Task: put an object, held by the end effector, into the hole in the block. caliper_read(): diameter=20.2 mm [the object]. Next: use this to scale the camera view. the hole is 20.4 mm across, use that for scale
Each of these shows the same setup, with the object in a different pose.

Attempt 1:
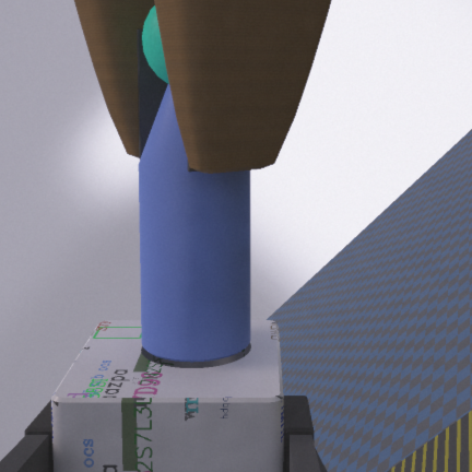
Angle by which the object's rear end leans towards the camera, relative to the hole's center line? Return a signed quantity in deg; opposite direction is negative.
0.0
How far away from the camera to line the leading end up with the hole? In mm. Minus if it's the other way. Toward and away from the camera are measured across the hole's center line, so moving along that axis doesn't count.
0.0
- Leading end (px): [196, 342]

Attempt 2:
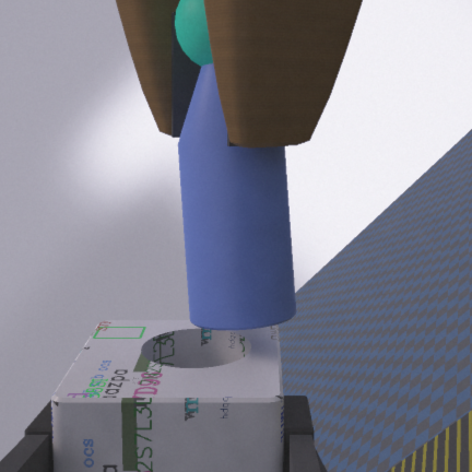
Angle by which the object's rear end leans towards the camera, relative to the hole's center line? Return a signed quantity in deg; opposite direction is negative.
-6.0
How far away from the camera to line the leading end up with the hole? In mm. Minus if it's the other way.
-2.3
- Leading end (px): [243, 317]
